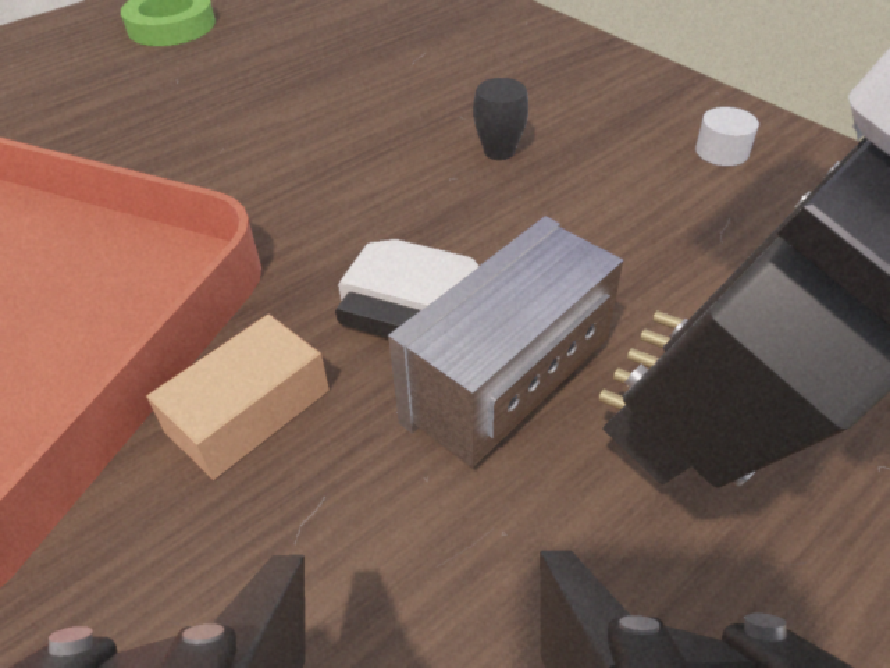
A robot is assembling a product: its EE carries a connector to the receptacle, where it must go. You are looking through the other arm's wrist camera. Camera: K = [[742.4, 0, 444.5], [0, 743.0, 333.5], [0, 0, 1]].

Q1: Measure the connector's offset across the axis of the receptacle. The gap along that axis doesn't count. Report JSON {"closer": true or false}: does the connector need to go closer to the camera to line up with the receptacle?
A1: {"closer": true}
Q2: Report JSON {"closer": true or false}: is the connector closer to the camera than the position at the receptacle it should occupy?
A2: {"closer": false}
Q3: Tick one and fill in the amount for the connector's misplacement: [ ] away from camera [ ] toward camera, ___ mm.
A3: Away from camera, 9 mm
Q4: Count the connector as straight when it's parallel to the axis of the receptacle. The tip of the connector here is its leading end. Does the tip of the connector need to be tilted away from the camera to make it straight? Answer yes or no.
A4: yes
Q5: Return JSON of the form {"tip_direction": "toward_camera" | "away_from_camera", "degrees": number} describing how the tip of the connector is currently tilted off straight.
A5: {"tip_direction": "toward_camera", "degrees": 2.2}
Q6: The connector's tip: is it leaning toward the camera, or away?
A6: toward
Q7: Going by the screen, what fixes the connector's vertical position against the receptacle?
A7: Bring it lower
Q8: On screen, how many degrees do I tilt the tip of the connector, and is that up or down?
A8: 9.2°, up
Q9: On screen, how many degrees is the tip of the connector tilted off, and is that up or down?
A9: 9.2°, down
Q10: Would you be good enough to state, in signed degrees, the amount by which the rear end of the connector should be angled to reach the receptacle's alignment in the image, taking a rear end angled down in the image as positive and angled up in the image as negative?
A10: +9.2°
